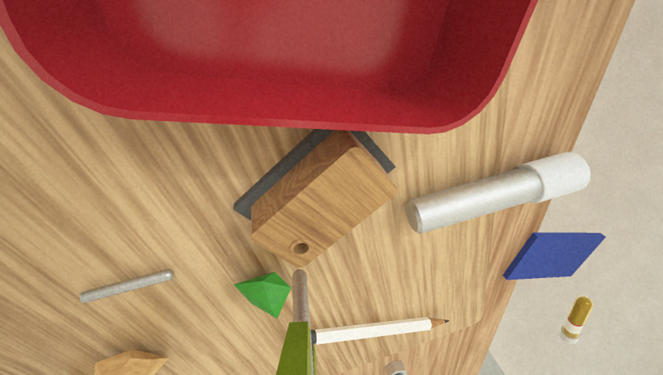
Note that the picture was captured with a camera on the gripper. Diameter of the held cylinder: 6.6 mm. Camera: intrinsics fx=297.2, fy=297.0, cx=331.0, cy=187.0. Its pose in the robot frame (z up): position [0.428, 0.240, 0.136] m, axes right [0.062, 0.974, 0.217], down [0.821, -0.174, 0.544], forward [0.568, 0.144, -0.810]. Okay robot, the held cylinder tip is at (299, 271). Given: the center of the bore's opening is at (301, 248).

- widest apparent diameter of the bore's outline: 16 px
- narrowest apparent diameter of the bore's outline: 11 px
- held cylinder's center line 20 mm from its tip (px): (301, 310)
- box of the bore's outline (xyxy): [293, 243, 308, 254]
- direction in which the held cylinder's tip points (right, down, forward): [-0.12, -0.56, 0.82]
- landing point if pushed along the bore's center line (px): (295, 249)
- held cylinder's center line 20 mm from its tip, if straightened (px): (305, 309)
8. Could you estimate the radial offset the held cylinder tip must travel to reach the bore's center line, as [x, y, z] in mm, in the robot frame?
[0.1, 2.7, 0.0]
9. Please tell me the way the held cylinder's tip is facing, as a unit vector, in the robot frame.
[0.00, 0.09, -1.00]
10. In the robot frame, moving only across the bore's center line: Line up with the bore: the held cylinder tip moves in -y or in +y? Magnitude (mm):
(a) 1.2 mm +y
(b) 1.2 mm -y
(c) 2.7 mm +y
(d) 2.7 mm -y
c
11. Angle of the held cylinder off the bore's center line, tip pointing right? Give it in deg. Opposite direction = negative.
+5
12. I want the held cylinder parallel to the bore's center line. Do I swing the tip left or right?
left
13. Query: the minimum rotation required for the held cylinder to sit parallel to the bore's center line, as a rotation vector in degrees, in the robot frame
[-5, 0, 0]
